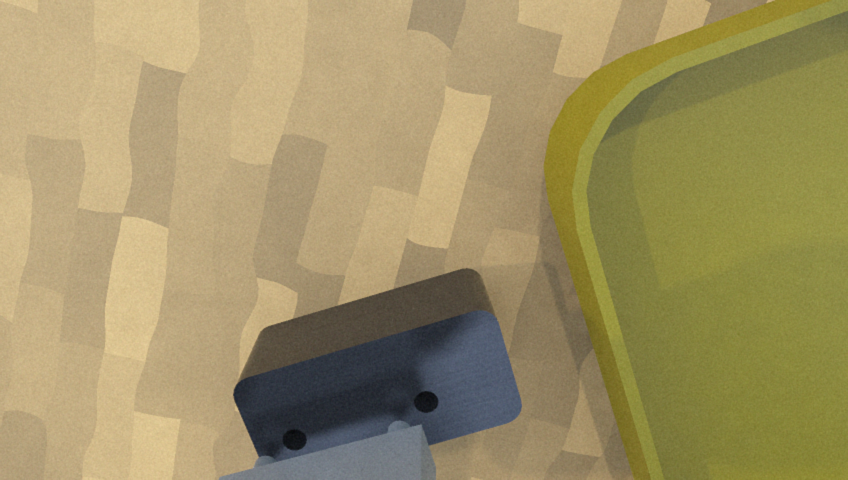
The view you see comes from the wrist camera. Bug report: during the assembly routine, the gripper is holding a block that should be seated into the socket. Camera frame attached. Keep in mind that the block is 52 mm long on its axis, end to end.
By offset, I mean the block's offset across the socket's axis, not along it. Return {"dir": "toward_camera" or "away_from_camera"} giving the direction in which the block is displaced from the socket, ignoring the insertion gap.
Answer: {"dir": "away_from_camera"}
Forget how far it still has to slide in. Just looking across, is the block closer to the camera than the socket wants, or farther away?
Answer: farther away
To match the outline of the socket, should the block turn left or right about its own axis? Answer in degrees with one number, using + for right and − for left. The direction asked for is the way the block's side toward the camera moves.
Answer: 0
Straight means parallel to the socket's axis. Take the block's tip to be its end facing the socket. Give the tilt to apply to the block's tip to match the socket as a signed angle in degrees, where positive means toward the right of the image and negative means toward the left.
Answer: -2°
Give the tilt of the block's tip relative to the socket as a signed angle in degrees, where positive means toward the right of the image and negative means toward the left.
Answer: +2°
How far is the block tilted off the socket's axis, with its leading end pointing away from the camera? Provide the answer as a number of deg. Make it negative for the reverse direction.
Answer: -1
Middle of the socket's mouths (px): (360, 421)
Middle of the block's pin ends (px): (332, 446)
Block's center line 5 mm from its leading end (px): (329, 463)
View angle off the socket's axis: 32°
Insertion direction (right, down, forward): [-0.04, -0.29, 0.96]
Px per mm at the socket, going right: 5.3
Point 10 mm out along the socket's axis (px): (357, 451)
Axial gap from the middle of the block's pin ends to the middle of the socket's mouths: 2.8 mm
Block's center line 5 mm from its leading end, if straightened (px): (330, 462)
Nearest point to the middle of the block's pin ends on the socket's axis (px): (359, 429)
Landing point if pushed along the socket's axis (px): (334, 438)
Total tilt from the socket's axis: 3°
